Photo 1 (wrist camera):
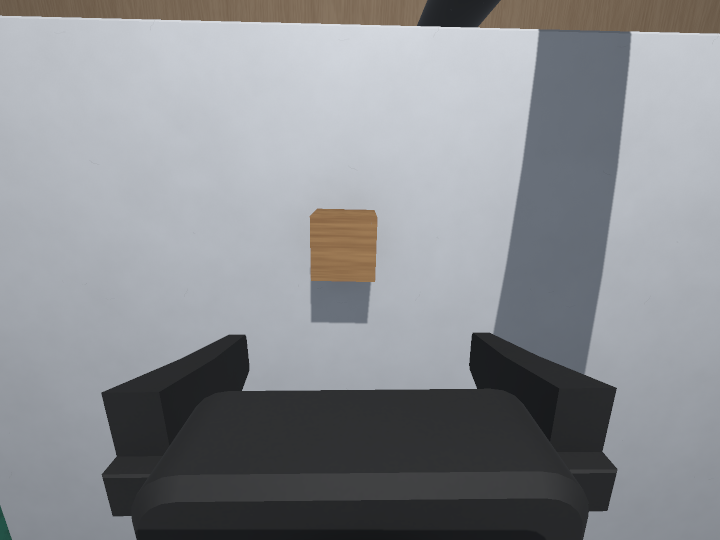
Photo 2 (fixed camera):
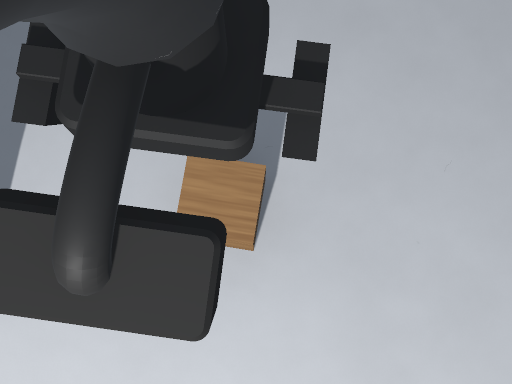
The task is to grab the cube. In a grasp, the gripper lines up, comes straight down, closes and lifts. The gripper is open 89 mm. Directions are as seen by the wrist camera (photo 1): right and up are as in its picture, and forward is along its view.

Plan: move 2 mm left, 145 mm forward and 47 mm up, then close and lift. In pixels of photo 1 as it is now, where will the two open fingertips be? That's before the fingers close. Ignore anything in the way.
(302, 252) and (412, 251)

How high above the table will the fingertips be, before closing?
22 mm

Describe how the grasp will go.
It's held firmly, and lifts cleanly.

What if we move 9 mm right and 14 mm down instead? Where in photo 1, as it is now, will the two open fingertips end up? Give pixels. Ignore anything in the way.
(270, 386) and (492, 384)
